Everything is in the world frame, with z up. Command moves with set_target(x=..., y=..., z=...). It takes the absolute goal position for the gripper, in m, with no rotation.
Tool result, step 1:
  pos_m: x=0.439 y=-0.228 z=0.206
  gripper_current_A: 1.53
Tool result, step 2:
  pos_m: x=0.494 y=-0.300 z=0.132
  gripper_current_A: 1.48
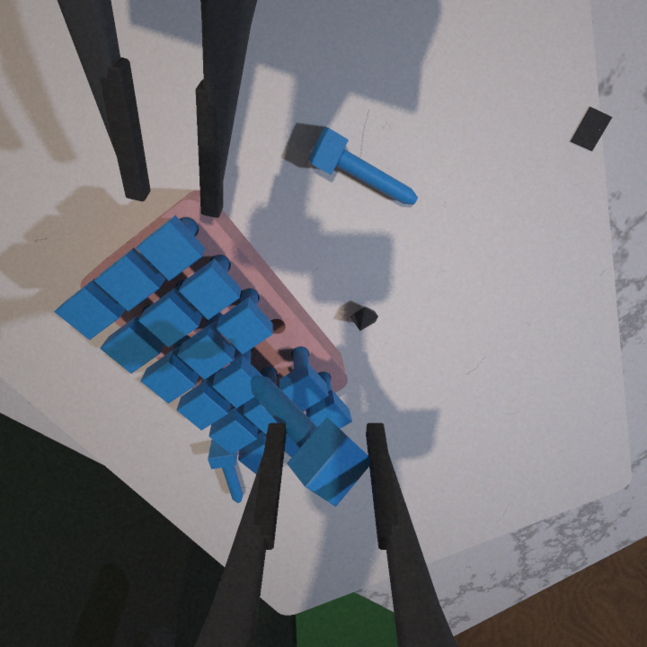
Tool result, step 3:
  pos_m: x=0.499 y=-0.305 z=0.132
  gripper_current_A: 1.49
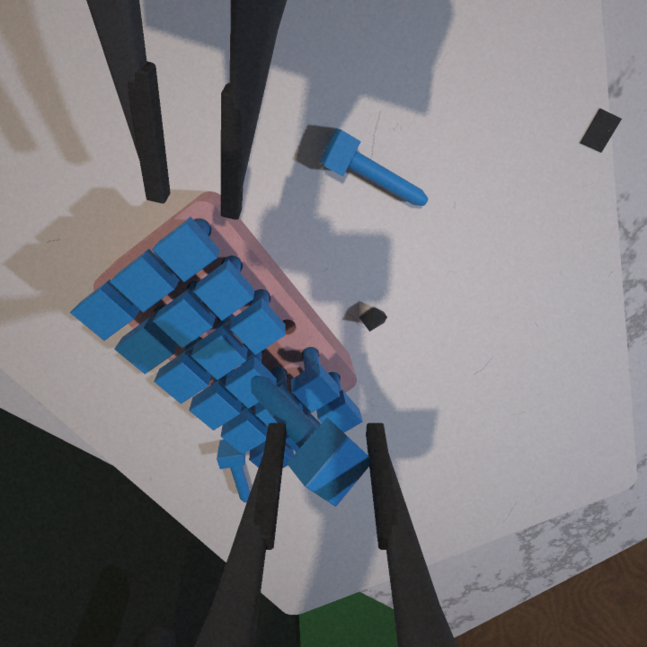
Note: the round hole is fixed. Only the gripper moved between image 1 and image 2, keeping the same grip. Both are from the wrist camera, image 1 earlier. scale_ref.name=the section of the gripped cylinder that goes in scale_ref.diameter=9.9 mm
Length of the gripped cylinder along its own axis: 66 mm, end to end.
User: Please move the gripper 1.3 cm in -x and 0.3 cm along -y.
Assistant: set_target(x=0.486, y=-0.308, z=0.132)
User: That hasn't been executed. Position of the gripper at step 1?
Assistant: x=0.439 y=-0.228 z=0.206
